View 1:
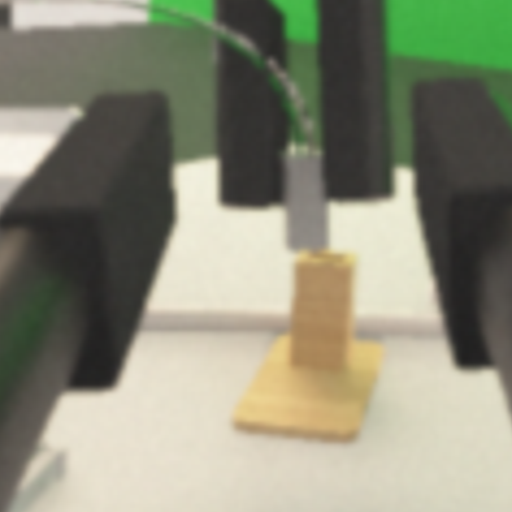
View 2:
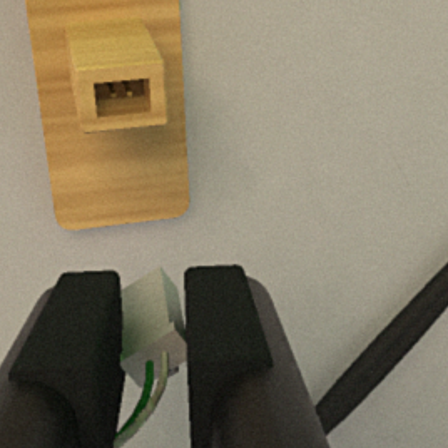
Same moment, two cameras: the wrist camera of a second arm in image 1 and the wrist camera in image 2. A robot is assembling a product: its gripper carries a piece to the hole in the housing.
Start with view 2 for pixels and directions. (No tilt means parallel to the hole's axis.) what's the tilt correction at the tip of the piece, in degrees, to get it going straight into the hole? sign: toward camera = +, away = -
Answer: +2°

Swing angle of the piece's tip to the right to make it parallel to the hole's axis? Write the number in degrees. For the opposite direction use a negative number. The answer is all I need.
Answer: -4

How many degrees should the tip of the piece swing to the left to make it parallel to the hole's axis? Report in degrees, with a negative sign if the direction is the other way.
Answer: 4

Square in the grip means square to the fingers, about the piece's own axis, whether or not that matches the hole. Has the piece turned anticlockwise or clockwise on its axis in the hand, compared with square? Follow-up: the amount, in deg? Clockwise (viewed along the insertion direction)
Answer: Anticlockwise, 30°

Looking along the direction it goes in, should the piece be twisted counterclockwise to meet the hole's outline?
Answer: No.

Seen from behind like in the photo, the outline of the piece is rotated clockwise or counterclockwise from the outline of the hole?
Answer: counterclockwise

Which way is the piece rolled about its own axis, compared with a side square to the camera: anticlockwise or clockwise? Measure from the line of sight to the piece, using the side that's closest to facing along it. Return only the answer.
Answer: Anticlockwise

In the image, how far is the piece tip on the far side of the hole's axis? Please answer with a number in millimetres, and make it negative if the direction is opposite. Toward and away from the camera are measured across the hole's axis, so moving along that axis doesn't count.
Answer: 28

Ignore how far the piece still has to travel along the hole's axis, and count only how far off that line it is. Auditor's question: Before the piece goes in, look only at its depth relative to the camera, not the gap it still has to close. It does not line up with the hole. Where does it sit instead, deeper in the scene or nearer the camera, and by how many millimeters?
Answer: Deeper in the scene, 28 mm
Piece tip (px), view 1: (307, 248)
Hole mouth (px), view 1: (326, 256)
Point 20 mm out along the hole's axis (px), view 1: (331, 171)
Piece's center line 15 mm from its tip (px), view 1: (305, 176)
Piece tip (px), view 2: (147, 288)
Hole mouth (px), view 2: (123, 97)
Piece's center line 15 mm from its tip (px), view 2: (154, 341)
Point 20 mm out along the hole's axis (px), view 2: (140, 147)
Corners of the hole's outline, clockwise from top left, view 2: (93, 83), (149, 78), (151, 112), (97, 117)
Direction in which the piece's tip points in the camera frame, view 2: [-0.14, -0.50, 0.86]
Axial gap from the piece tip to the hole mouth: 10 mm
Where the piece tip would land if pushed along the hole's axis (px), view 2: (139, 258)
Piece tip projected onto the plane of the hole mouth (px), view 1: (304, 296)
